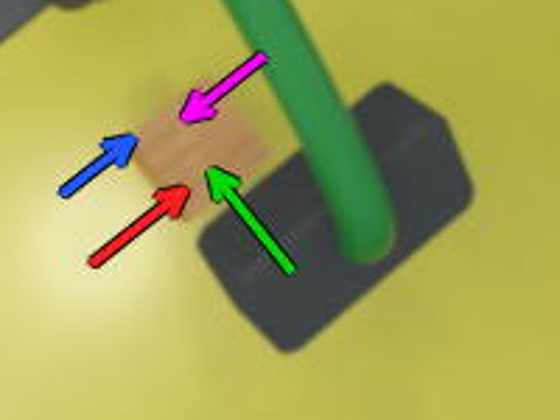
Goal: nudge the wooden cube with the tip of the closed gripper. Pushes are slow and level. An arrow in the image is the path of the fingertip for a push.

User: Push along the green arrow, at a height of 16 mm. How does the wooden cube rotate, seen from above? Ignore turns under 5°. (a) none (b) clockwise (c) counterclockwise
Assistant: a
